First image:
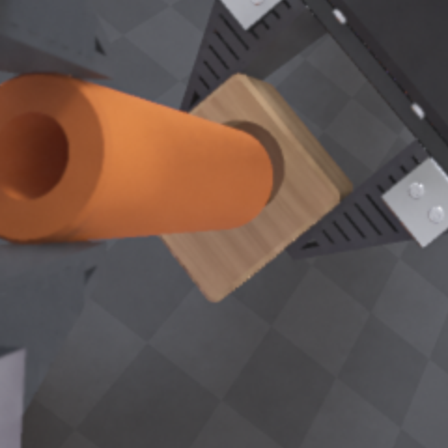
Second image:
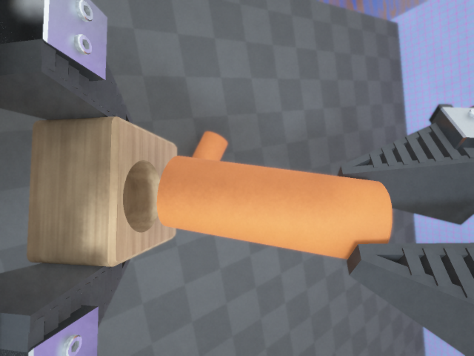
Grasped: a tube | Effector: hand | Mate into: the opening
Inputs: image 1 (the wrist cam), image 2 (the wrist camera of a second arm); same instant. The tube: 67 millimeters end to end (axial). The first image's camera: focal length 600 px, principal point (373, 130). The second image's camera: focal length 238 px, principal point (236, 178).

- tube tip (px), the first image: (224, 178)
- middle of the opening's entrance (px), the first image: (238, 167)
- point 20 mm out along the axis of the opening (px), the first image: (211, 171)
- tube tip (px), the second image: (174, 190)
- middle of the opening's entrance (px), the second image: (144, 195)
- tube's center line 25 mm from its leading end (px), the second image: (242, 201)
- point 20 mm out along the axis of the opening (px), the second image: (197, 196)
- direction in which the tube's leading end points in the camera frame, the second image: [-0.98, -0.14, 0.16]
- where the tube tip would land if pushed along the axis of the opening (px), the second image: (147, 190)
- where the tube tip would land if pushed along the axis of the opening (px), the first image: (238, 176)

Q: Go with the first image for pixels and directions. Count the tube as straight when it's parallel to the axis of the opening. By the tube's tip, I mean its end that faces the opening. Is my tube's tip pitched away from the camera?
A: No.

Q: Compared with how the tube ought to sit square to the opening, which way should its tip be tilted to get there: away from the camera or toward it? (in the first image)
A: Away from the camera

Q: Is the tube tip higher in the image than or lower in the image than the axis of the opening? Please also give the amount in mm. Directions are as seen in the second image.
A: 2 mm higher

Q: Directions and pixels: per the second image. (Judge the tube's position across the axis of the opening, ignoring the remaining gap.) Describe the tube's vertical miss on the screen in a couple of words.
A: Too far up
